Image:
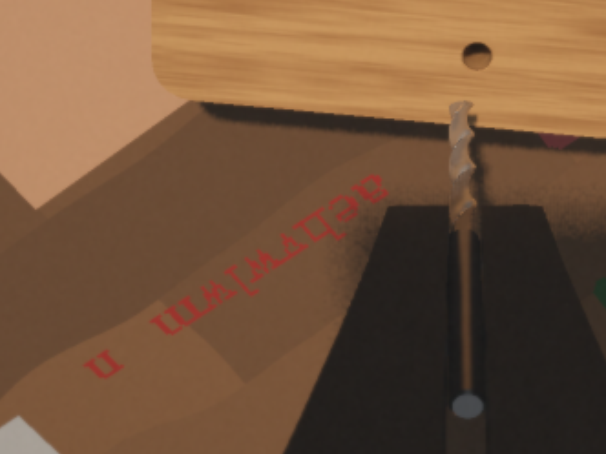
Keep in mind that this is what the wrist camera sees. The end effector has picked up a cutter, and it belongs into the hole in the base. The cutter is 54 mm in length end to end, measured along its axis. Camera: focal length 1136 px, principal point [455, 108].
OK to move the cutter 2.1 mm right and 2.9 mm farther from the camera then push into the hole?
Not yet. That move goes the wrong way. Swing the cutter's back end 4° closer to the camera, pivoting on its leading end. Move the cutter 2.1 mm right and 2.9 mm closer to the camera. Then slide it straight in.

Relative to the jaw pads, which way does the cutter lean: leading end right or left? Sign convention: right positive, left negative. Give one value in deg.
-1
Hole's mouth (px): [477, 57]
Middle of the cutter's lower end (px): [461, 105]
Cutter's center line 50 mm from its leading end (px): [467, 374]
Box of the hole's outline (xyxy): [462, 43, 491, 71]
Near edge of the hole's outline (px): [476, 43]
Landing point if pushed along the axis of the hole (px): [461, 78]
